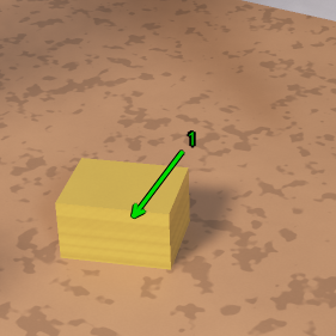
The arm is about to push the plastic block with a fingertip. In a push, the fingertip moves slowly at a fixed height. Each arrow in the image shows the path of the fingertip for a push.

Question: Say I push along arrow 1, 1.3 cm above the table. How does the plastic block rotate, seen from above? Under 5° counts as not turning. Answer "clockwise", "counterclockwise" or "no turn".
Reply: clockwise
